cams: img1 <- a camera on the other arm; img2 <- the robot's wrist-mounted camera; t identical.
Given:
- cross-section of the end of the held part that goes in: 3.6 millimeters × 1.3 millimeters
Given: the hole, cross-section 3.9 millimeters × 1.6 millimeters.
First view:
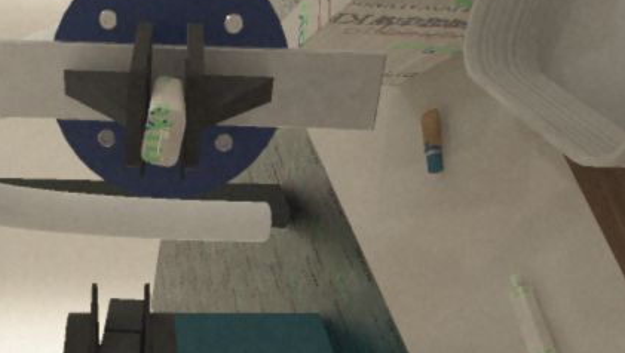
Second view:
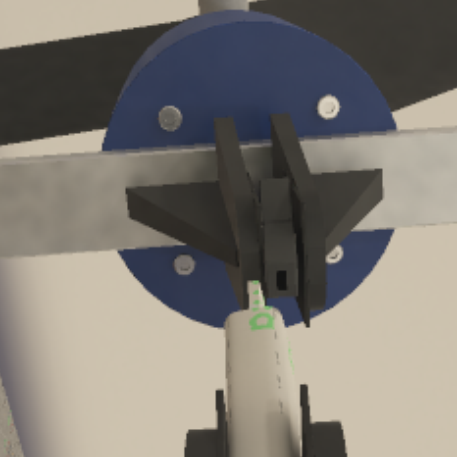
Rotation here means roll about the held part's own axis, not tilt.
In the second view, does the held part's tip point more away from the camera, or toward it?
Away
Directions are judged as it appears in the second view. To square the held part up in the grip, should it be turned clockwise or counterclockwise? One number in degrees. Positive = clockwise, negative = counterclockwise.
9
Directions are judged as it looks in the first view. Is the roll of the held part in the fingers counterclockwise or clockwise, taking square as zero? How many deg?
Clockwise, 9 deg
